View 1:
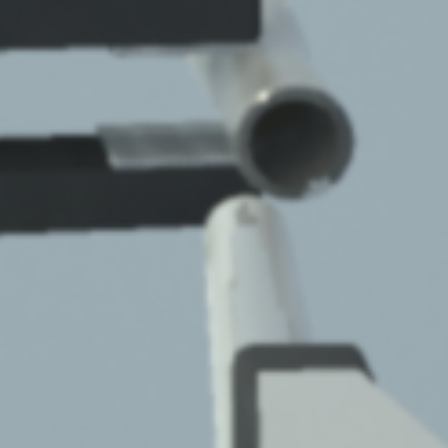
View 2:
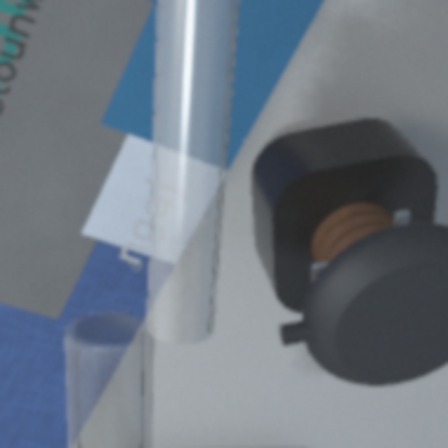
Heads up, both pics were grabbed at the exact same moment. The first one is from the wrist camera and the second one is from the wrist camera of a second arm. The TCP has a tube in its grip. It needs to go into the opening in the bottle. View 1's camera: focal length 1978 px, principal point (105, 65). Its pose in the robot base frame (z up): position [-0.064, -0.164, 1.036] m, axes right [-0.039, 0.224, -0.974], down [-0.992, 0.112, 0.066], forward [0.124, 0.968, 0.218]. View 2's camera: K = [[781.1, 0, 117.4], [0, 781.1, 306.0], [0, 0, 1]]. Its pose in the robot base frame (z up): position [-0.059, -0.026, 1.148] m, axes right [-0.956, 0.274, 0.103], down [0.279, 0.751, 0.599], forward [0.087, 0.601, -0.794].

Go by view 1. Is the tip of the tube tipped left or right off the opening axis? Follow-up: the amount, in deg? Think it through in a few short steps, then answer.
Tip at (247, 237)
30 mm back along its center line: (259, 326)
If it were straight, that would be at (274, 322)
The difference has a component of 14.7 px left
At about 11.22 px/mm, that's 14.7 / 11.22 = 1.3 mm
Its rear end leans asin(1.3 / 30) = 2° that way, so its tip points right
Answer: 2° right
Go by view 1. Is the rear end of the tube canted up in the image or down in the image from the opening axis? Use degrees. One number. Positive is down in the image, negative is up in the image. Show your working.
Tip at (247, 237)
30 mm back along its center line: (259, 326)
If it were straight, that would be at (274, 322)
The difference has a component of 4.5 px down in the image
At about 10.75 px/mm, that's 4.5 / 10.75 = 0.4 mm
Its rear end leans asin(0.4 / 30) = 1° that way, so its tip points up in the image
Answer: 1
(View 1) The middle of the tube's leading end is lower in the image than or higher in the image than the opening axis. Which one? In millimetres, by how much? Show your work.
Tip at (247, 237), opening at (294, 143)
Gap along the axis ≈ 2.5 mm
Pushed straight in, it lands at (245, 231)
Its miss has a component of 87.8 px down in the image
Scale that way ≈ 9.23 px/mm
Offset = 87.8 / 9.23 = 9.5 mm
Answer: 9.5 mm lower
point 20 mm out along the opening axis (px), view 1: (317, 187)
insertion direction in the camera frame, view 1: [-0.01, -0.17, 0.99]
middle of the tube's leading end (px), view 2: (180, 327)
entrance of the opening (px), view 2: (109, 328)
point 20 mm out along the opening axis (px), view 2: (108, 190)
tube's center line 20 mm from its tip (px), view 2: (188, 183)
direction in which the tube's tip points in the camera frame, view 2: [-0.01, 0.89, 0.46]
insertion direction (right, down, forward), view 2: [0.00, 0.91, 0.42]
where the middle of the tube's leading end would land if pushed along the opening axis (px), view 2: (179, 344)
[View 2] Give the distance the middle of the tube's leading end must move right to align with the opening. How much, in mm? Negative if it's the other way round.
-9.7
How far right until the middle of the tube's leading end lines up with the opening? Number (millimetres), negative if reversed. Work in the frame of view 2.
-9.7
